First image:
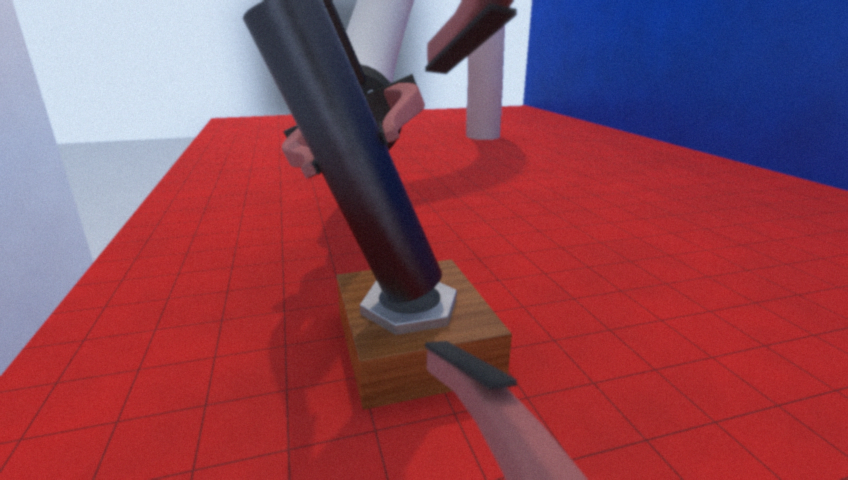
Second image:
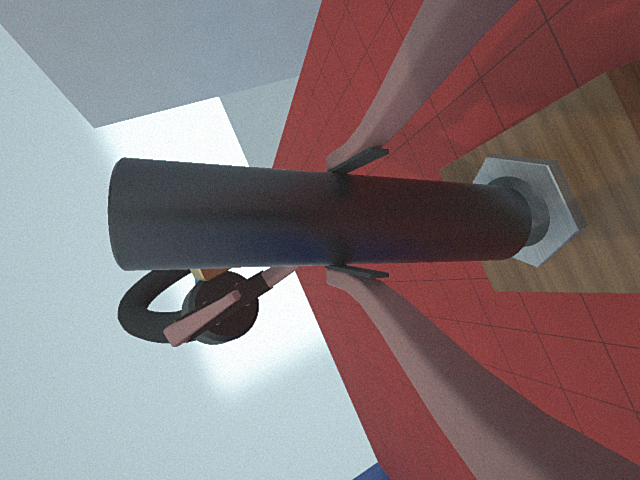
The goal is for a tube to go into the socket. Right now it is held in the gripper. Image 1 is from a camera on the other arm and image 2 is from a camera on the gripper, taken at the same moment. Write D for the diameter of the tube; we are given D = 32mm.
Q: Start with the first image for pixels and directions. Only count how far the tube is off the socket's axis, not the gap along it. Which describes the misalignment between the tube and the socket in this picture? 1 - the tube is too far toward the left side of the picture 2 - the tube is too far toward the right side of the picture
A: 2
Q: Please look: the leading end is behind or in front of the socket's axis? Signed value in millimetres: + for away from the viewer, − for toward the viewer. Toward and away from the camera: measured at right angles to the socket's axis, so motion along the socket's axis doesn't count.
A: -1.0
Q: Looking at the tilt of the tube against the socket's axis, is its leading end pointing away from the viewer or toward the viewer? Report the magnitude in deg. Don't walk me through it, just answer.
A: 1 deg away
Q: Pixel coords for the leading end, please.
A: [413, 283]
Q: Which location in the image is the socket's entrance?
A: [409, 296]
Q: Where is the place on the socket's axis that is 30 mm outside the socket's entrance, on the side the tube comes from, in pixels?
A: [409, 244]
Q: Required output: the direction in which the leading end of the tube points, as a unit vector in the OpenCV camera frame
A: [0.38, 0.84, 0.38]
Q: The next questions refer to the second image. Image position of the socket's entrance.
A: [511, 212]
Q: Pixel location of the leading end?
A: [496, 223]
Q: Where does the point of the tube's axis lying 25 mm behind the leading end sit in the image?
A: [449, 222]
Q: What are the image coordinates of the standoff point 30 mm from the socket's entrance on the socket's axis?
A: [459, 238]
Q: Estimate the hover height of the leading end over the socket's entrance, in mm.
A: 8.4
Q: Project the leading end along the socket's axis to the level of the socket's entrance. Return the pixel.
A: [510, 216]
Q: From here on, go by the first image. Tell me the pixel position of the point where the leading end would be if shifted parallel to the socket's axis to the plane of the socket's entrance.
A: [413, 297]
